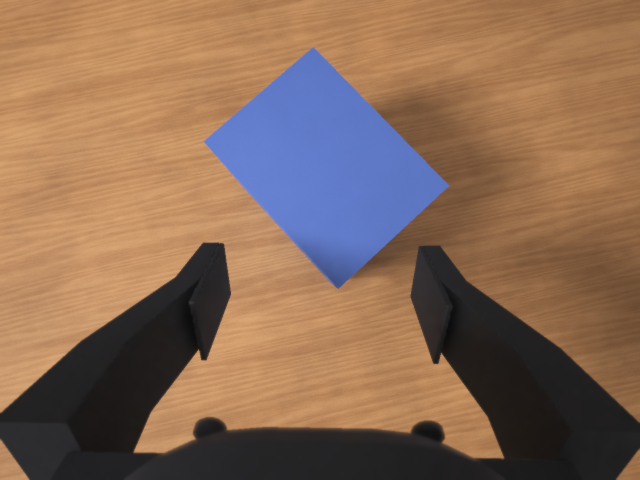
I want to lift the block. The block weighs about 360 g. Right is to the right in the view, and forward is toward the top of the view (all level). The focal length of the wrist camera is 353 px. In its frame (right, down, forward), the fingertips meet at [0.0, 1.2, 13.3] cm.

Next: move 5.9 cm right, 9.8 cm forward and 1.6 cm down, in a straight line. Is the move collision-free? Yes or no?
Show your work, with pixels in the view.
Path of the gripper's tip: [320, 270] to [452, 51]
Height above the table: 8.7 cm to 7.1 cm
After 3.3 cm, a finger hits the block at [275, 219].
Answer: No
